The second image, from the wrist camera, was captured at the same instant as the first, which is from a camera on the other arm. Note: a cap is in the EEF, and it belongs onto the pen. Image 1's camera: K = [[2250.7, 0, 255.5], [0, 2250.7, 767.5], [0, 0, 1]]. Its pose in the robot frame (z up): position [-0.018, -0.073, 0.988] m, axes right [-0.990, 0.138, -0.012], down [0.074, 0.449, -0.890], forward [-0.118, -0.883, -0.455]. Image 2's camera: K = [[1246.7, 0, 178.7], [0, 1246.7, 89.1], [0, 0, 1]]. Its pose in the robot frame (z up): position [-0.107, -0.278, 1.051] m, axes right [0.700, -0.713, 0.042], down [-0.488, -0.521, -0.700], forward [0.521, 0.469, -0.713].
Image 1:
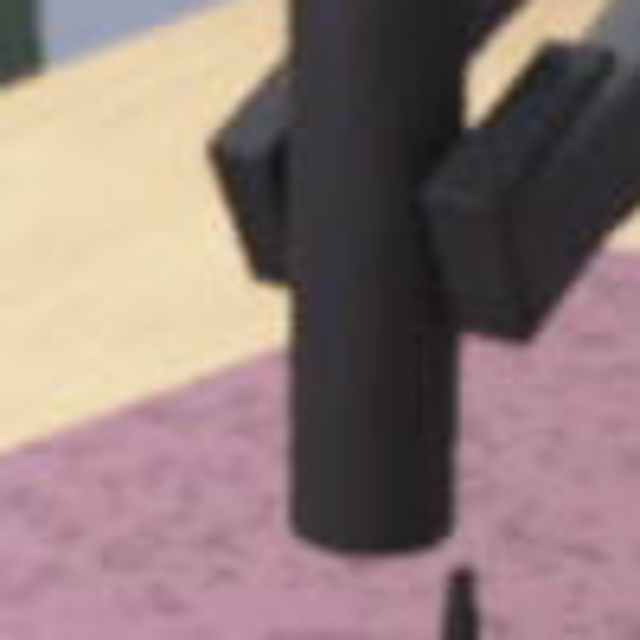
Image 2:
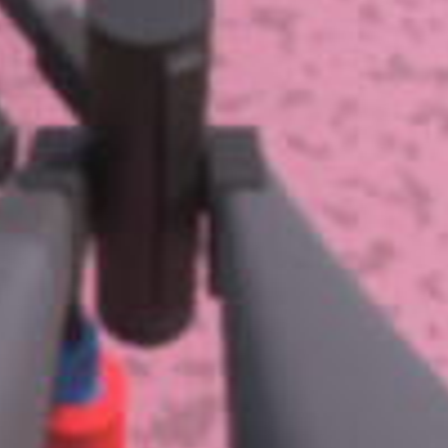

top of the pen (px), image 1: (461,571)
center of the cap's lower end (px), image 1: (372,528)
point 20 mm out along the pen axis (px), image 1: (471,282)
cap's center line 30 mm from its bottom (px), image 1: (378,95)
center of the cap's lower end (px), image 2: (146,307)
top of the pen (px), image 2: (73,298)
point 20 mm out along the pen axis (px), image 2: (69,188)
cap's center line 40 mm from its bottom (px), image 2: (148,54)
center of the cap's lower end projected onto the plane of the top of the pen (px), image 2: (146,311)
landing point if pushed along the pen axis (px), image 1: (372,538)
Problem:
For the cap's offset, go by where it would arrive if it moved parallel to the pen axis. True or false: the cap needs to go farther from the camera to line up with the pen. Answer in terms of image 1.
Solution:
False
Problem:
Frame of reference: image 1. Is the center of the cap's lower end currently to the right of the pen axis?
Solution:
no
